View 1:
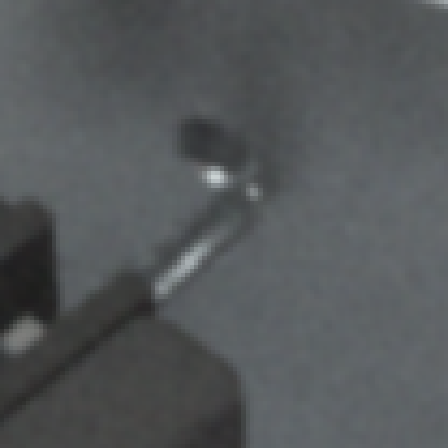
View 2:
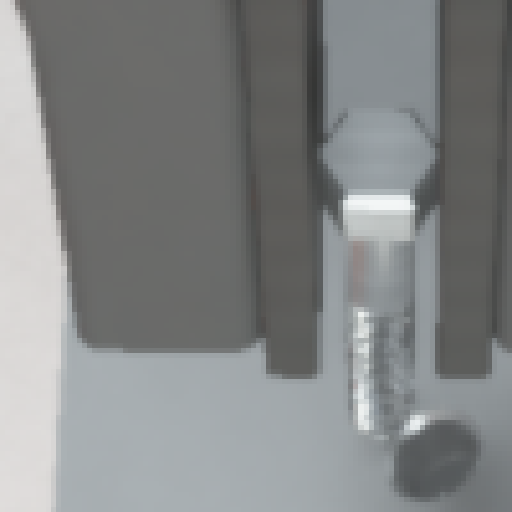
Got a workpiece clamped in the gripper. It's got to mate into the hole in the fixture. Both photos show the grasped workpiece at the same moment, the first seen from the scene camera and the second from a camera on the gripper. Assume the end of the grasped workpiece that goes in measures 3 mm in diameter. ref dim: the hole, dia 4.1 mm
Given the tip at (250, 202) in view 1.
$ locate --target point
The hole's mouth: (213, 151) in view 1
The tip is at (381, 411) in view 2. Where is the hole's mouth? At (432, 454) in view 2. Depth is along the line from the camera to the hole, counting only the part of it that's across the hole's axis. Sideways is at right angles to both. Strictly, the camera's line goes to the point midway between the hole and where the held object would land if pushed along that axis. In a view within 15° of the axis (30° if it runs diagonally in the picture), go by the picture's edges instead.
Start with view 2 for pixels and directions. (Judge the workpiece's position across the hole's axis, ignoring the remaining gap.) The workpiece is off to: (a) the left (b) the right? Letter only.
a
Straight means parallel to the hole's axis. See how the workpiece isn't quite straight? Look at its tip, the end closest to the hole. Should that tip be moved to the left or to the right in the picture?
Right
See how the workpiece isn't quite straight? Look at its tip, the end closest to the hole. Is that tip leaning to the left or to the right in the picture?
Left
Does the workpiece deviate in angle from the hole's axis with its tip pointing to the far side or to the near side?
Far side
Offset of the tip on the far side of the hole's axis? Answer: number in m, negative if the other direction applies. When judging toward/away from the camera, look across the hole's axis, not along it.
0.0031
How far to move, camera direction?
3.1 mm toward the camera.
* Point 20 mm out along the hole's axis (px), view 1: (50, 437)
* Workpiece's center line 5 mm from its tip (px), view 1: (181, 257)
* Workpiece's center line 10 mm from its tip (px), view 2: (379, 263)
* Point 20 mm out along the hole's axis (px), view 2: (253, 153)
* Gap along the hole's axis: 0.0006 m
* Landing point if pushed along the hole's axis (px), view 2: (386, 420)
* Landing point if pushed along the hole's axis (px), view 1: (255, 193)
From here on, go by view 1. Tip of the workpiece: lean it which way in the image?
Left
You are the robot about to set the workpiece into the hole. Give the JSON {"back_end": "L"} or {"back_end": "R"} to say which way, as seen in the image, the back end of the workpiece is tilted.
{"back_end": "L"}
